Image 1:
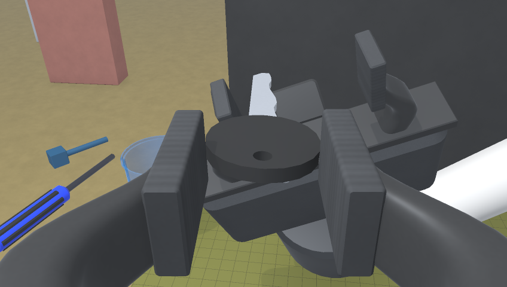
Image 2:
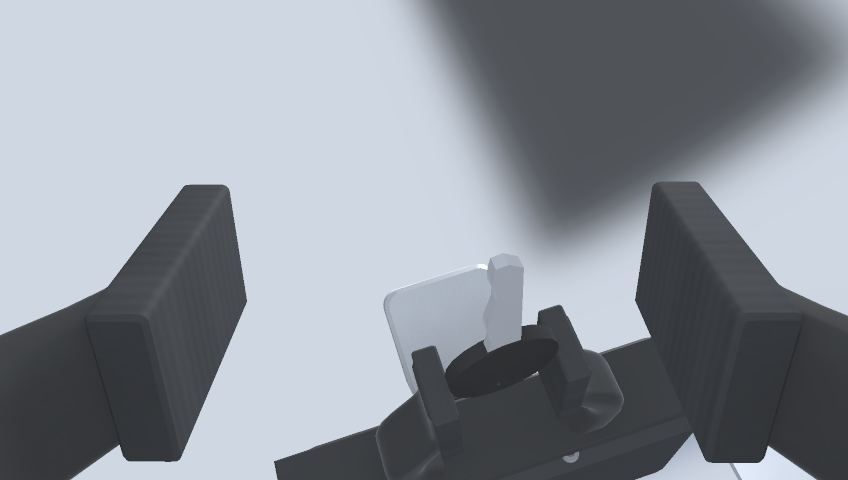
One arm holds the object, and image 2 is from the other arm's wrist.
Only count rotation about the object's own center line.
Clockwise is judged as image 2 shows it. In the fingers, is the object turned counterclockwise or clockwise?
counterclockwise
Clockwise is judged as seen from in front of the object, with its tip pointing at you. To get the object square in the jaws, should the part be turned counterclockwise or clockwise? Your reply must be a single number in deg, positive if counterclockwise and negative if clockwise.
-3
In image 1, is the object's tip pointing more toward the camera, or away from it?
away
